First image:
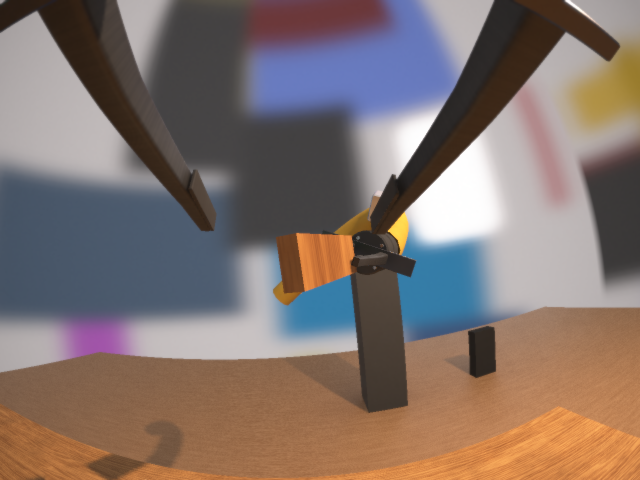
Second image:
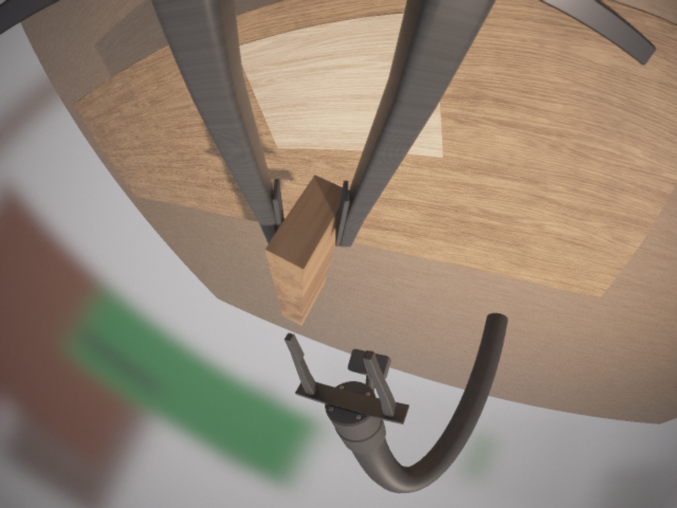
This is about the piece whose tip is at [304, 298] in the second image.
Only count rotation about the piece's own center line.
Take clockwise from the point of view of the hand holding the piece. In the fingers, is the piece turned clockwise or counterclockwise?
Clockwise
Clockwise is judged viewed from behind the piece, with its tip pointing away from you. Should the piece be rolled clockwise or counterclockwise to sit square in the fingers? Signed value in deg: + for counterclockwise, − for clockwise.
+27
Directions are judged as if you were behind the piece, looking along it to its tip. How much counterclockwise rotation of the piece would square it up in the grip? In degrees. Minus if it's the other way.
+27
